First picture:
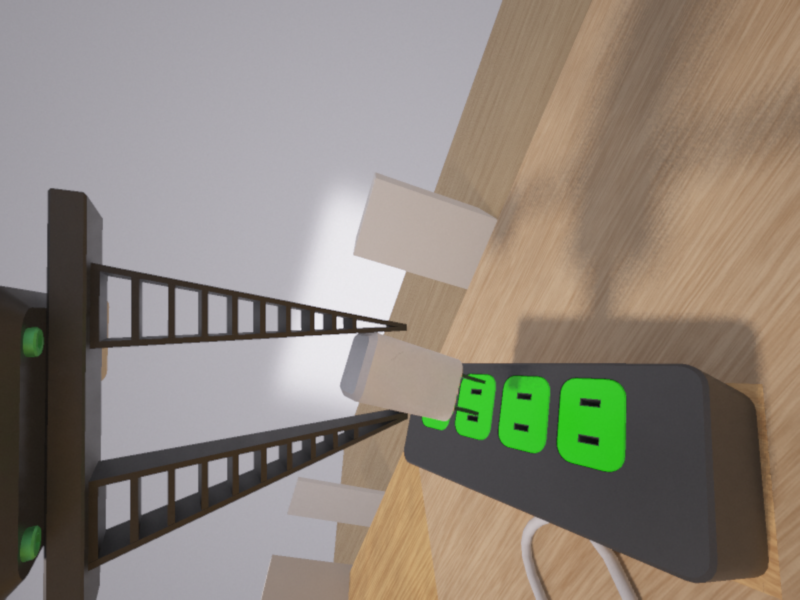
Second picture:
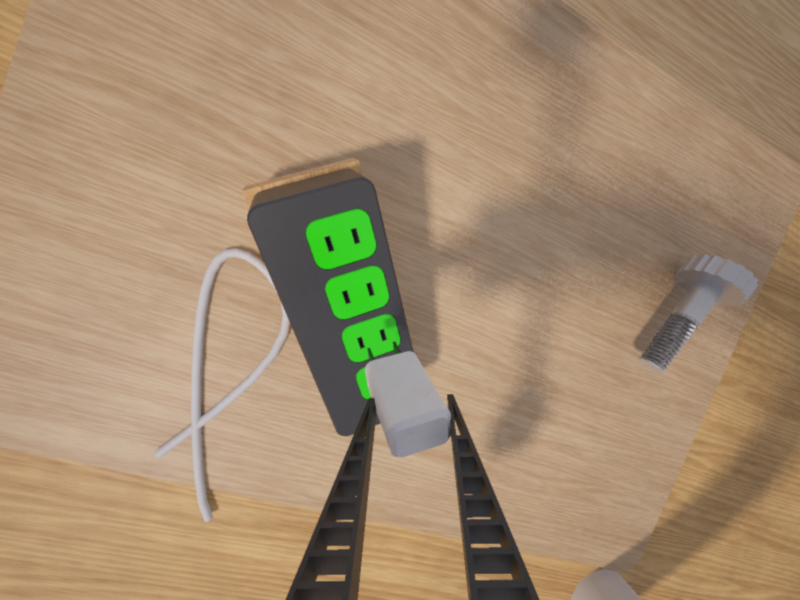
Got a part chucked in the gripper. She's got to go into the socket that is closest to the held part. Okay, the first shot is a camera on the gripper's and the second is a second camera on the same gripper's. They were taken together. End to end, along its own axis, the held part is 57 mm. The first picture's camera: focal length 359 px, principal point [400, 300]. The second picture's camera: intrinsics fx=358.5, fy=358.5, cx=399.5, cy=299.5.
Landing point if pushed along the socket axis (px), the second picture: [372, 328]
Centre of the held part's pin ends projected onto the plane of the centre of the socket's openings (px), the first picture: [511, 406]
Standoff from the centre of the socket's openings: 20.6 mm
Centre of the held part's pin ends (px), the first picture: [477, 396]
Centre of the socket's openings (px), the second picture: [372, 338]

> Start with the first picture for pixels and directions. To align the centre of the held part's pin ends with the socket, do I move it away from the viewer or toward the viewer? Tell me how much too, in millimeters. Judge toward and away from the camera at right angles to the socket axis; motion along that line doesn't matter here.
6.2 mm toward
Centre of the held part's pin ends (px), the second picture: [381, 349]
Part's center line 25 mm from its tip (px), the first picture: [429, 383]
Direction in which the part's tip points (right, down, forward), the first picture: [0.82, 0.32, 0.47]
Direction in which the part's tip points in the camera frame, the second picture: [-0.29, -0.42, 0.86]

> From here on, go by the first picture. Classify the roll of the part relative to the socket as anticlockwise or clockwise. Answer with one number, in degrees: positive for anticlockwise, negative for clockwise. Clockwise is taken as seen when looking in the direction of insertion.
-7

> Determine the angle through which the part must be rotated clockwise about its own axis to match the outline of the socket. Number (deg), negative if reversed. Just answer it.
-7
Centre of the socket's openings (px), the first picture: [522, 411]
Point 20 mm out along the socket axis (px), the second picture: [381, 359]
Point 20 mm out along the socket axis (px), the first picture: [488, 402]
